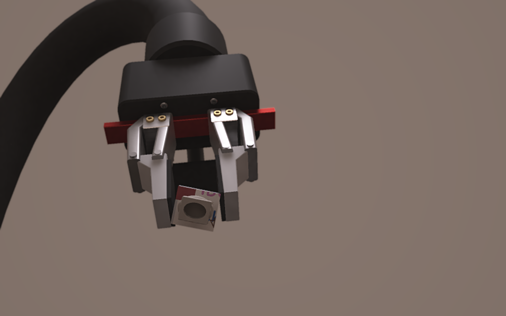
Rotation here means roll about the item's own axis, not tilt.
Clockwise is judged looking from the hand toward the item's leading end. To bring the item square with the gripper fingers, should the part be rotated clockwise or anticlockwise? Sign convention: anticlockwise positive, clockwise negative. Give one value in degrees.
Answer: -17

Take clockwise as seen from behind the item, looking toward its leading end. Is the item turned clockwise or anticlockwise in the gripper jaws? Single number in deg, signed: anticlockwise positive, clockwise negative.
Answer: 17

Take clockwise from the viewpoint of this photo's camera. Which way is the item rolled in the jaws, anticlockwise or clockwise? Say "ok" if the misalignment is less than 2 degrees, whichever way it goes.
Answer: clockwise
